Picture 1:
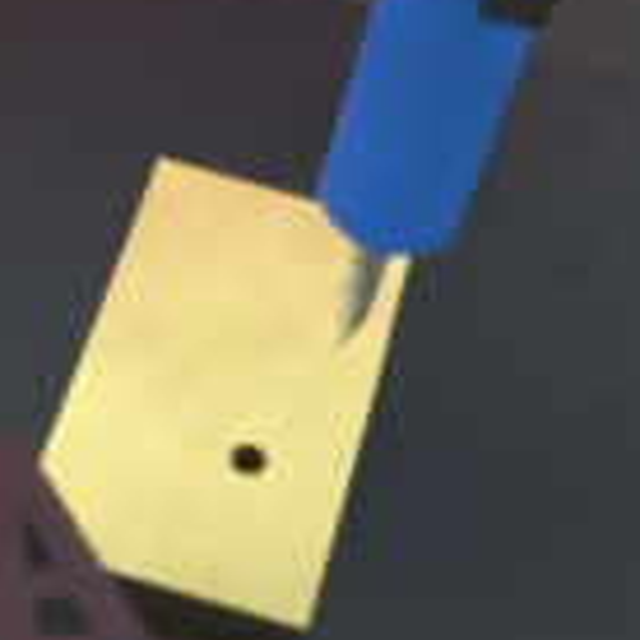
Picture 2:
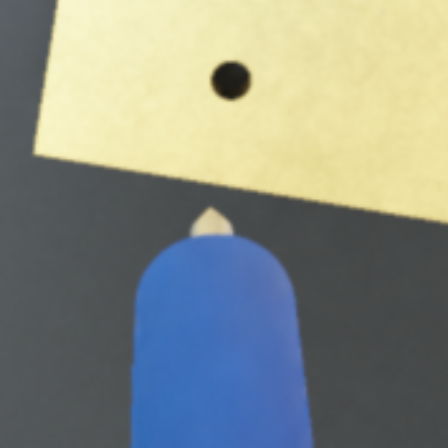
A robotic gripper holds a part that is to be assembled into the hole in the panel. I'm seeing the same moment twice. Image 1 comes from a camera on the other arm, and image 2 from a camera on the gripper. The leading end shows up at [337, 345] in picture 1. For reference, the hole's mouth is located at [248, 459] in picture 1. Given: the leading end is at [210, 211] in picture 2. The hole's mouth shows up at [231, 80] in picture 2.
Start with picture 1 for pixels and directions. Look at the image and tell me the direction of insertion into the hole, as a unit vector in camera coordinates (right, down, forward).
[-0.02, 0.64, 0.77]
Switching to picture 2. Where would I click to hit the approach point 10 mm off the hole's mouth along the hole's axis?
[234, 111]
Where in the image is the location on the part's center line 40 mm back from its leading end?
[220, 426]
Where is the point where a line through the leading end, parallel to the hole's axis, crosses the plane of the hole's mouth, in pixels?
[205, 132]
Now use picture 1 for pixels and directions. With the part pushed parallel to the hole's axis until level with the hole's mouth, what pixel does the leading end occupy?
[296, 486]
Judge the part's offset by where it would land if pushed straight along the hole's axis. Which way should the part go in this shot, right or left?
It should go left.
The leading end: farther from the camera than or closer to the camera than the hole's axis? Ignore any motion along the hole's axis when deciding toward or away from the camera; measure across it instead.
Closer
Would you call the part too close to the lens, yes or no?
Yes
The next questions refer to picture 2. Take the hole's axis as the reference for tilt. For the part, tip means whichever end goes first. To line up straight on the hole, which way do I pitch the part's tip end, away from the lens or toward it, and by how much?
Away from the lens, 3°
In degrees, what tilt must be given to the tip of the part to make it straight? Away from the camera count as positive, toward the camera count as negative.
+3°
